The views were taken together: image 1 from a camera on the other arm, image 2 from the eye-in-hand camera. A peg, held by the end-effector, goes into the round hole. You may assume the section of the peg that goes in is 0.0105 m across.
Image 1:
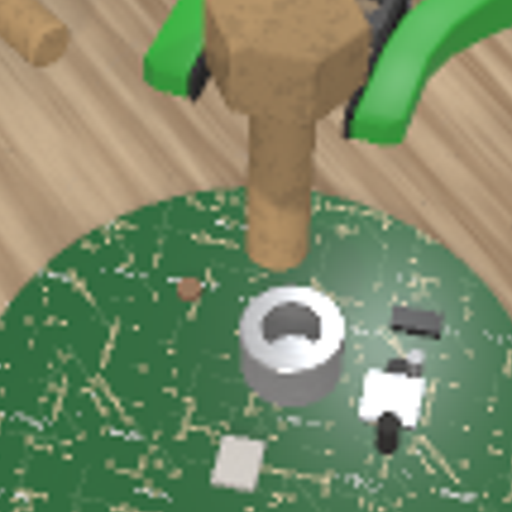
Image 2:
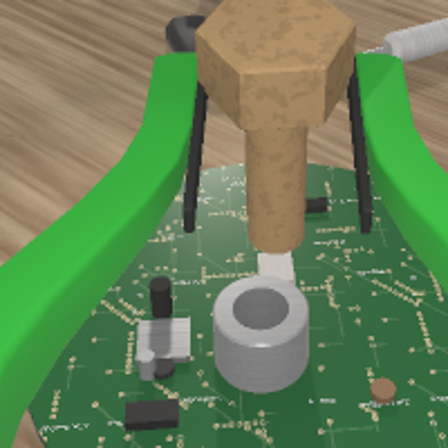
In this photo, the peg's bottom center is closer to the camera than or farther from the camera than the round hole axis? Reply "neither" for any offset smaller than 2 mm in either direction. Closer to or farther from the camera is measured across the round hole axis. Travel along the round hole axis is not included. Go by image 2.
neither
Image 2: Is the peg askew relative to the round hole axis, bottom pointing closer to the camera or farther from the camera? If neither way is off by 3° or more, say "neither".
Farther
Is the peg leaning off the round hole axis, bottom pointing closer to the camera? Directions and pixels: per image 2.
No
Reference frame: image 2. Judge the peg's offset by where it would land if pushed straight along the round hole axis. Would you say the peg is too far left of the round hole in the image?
No
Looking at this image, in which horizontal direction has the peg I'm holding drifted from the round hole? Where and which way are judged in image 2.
To the right.
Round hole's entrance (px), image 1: (292, 327)
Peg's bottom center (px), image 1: (276, 252)
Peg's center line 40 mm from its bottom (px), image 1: (285, 57)
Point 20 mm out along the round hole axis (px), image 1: (291, 261)
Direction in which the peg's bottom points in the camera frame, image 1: [-0.09, 0.61, 0.78]
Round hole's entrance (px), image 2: (260, 308)
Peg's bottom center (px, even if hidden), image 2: (275, 234)
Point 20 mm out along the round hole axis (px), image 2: (259, 226)
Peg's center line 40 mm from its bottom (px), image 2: (276, 67)
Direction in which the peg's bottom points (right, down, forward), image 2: [0.00, 0.82, 0.57]
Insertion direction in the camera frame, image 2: [0.01, 0.91, 0.42]
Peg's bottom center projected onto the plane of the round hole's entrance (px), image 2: (276, 314)
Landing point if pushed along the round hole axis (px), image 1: (277, 316)
